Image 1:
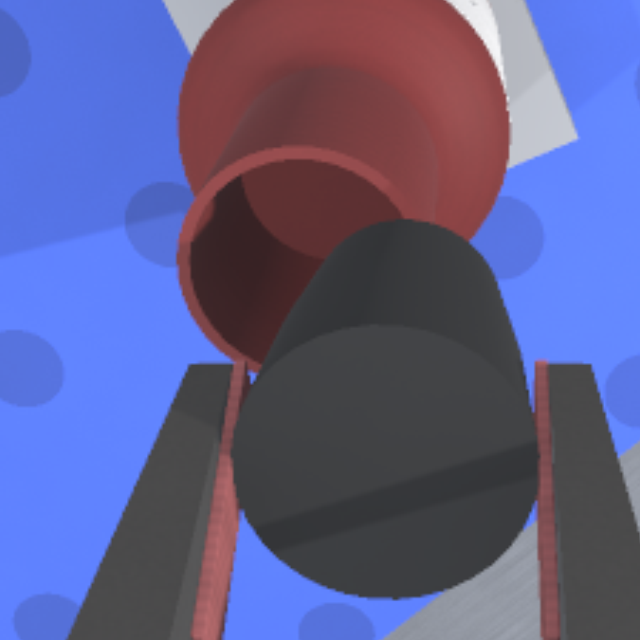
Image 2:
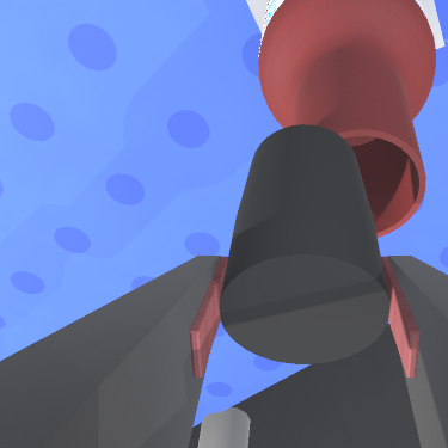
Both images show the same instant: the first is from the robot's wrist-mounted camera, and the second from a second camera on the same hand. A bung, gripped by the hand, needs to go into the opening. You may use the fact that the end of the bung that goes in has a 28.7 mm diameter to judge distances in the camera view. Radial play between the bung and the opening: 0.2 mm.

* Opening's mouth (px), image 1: [304, 271]
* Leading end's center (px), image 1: [406, 312]
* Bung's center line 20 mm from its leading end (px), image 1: [398, 374]
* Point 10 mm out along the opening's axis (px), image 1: [295, 300]
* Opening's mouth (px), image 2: [358, 190]
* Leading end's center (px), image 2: [304, 171]
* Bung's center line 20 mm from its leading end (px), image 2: [304, 229]
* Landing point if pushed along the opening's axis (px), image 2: [304, 170]
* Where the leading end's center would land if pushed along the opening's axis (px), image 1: [406, 310]
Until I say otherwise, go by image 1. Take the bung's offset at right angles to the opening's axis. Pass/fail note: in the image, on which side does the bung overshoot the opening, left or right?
Right
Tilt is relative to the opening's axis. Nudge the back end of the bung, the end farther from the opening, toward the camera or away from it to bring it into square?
Away from it
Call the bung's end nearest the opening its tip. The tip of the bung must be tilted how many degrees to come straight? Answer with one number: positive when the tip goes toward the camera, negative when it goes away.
+2°
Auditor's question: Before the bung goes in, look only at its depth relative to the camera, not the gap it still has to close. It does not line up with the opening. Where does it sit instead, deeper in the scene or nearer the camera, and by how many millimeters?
Deeper in the scene, 2.6 mm
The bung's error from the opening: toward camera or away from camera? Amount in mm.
Away from camera, 2.6 mm.
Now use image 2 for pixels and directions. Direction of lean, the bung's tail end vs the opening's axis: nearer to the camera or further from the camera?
Further
